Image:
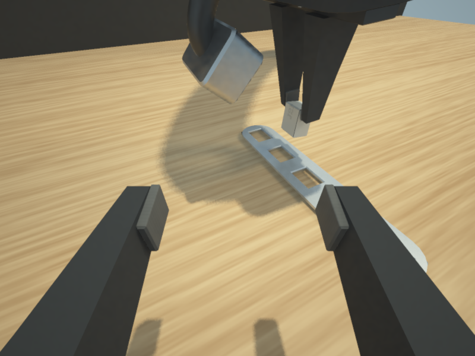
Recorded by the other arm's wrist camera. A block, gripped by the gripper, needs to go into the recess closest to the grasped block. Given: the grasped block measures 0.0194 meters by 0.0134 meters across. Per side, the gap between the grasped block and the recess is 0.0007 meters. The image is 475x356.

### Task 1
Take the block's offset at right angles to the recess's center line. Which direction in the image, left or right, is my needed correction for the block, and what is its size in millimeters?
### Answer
Left, 8 mm
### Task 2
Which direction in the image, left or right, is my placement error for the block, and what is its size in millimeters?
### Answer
Right, 8 mm
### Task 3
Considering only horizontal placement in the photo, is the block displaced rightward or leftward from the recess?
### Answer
It's displaced rightward.
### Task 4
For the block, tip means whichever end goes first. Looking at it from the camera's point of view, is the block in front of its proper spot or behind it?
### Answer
behind
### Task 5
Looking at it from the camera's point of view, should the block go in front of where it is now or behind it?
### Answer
front
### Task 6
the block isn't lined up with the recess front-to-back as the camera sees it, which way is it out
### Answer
back, away from the camera
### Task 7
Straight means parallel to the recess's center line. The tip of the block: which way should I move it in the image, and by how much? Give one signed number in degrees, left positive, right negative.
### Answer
-3.6°
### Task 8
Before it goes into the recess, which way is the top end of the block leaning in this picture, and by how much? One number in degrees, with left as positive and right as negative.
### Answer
-3.6°
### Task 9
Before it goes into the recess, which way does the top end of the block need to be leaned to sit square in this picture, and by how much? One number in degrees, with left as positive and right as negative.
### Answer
3.6°
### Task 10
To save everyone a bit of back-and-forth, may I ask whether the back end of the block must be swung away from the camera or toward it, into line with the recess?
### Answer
Toward
